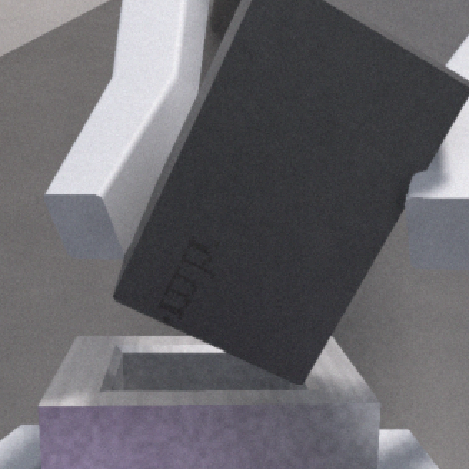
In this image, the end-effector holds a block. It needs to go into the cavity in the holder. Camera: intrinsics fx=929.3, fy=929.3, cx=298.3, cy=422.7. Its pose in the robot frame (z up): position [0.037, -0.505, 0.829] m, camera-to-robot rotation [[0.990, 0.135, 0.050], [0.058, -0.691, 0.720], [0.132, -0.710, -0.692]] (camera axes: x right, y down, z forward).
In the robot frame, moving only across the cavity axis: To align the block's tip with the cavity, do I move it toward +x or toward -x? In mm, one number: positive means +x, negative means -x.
-0.9

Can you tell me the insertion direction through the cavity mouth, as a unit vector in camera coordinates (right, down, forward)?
[-0.02, 0.96, 0.29]

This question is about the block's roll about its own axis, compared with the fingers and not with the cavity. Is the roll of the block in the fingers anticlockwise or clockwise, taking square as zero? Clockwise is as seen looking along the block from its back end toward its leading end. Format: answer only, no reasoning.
Anticlockwise

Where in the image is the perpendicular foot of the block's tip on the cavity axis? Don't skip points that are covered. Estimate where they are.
(208, 297)

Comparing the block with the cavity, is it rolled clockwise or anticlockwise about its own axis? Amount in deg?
Anticlockwise, 1 deg

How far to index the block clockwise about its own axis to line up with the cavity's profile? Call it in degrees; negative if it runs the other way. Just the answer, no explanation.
+1

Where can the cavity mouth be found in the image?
(209, 365)

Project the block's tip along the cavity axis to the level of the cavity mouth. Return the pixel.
(209, 385)

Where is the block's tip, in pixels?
(208, 311)

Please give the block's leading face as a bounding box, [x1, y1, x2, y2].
[115, 246, 296, 384]

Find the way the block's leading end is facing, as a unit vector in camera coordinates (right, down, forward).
[-0.47, 0.81, 0.35]

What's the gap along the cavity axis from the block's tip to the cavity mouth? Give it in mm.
9.1 mm

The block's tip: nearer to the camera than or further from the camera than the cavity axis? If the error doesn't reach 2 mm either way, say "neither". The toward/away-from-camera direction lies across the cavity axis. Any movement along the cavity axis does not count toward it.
Nearer

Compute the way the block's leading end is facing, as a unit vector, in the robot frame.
[-0.34, -0.33, -0.88]

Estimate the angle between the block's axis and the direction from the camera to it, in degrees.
73 deg

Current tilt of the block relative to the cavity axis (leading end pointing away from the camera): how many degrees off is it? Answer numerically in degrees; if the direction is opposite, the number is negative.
+9

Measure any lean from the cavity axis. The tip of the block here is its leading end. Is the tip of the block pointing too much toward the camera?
No

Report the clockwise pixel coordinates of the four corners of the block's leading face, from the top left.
(131, 246), (282, 319), (296, 384), (115, 301)

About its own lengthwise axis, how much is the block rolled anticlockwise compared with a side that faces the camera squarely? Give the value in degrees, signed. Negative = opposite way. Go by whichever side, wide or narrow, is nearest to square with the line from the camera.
+8
